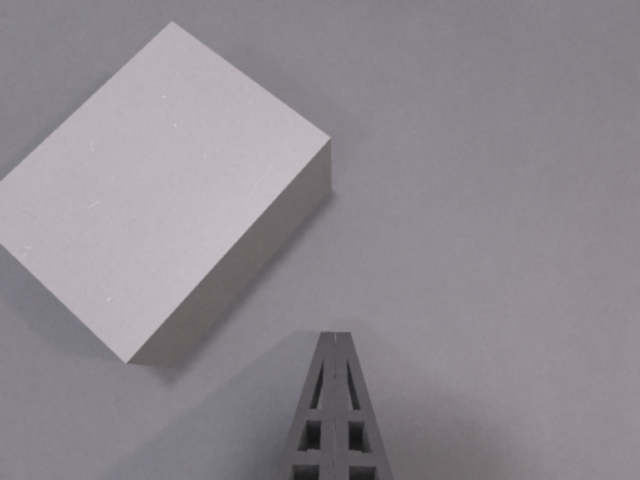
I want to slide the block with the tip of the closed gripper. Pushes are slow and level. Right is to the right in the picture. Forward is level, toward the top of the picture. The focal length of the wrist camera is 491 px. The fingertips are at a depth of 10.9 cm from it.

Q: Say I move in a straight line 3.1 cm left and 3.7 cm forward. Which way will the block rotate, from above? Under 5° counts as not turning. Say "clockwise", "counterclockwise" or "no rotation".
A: counterclockwise

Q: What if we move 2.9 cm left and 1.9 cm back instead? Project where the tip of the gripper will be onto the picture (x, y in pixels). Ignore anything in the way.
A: [198, 427]
